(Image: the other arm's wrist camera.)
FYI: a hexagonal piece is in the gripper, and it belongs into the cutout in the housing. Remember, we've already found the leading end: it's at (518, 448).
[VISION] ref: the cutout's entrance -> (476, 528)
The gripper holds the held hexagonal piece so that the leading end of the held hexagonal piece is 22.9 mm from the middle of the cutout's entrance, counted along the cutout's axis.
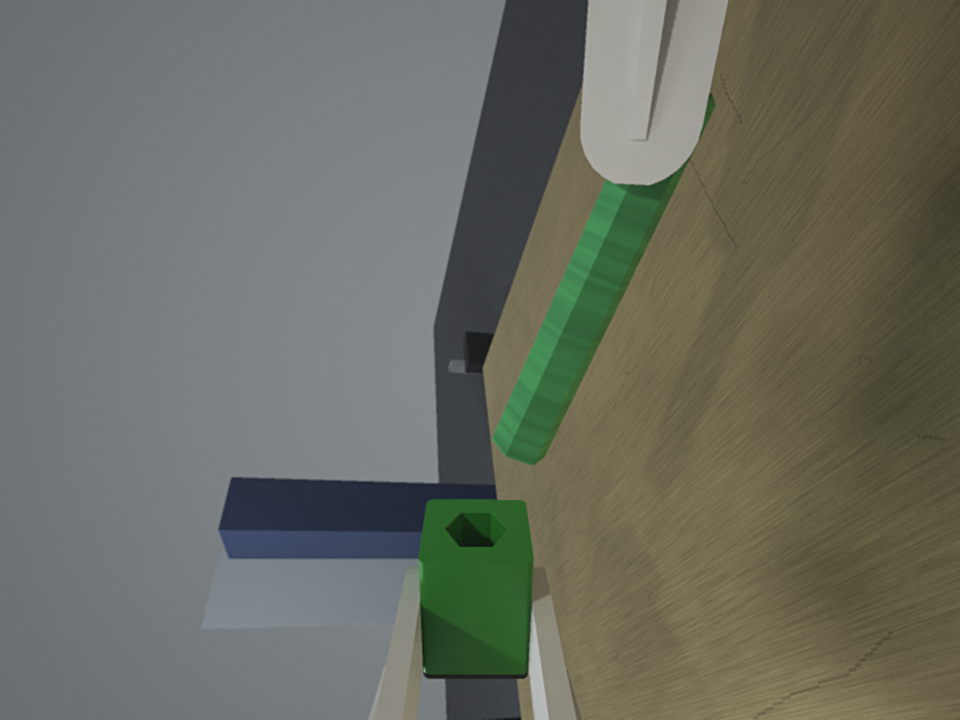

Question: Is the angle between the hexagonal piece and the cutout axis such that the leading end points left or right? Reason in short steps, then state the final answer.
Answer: Leading end at (518, 448)
50 mm back along its center line: (602, 265)
If it were straight, that would be at (525, 250)
The difference has a component of 78.8 px right
At about 4.49 px/mm, that's 78.8 / 4.49 = 17.6 mm
Its tail end leans asin(17.6 / 50) = 21° that way, so its leading end points left
=> Left
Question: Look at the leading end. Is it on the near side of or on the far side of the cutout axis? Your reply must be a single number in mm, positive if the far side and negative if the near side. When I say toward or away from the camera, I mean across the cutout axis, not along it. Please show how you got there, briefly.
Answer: Leading end at (518, 448), cutout at (476, 528)
Gap along the axis ≈ 22.9 mm
Pushed straight in, it lands at (515, 523)
Its miss has a component of 6.1 px to the far side
Scale that way ≈ 2.36 px/mm
Offset = 6.1 / 2.36 = 2.6 mm
=> 2.6
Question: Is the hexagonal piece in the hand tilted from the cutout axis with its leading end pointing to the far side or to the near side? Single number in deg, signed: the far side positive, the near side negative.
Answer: 0
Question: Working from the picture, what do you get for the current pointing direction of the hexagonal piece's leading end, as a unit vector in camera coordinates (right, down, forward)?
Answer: [-0.36, 0.88, 0.33]
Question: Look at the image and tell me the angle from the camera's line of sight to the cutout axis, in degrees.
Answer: 53
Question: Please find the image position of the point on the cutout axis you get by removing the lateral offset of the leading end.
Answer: (476, 452)
